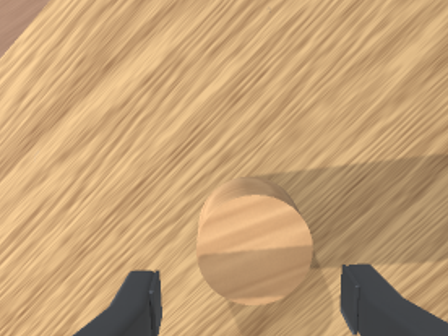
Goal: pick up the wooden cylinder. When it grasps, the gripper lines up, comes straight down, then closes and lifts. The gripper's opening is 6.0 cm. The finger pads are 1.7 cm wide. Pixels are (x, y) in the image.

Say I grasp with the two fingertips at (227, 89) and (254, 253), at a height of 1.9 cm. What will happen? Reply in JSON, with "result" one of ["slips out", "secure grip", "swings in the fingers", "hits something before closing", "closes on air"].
{"result": "hits something before closing"}
